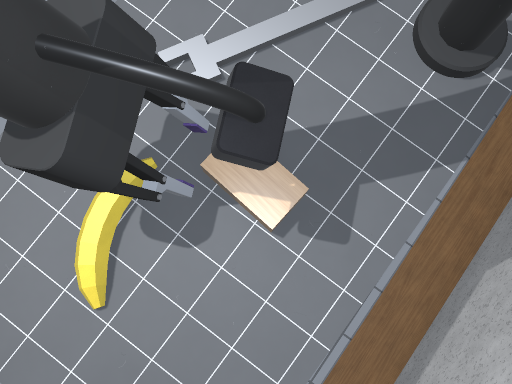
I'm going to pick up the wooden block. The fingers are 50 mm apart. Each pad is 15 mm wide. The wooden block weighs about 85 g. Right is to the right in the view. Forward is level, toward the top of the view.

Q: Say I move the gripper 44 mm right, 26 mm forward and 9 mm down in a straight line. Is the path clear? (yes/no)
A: no
